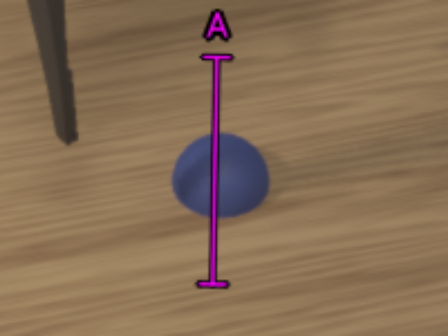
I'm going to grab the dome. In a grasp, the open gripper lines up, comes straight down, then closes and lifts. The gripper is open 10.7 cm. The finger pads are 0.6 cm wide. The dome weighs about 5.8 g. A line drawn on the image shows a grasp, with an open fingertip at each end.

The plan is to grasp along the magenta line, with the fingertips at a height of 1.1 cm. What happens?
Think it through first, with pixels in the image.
Open fingertips: (212, 284) and (216, 57)
Way in: clear.
The fingers overlap it by 0.6 cm from their tips.
They meet a corner or a slope.
That's too steep for friction to hold.
Answer: It slips out of the fingers as they lift.
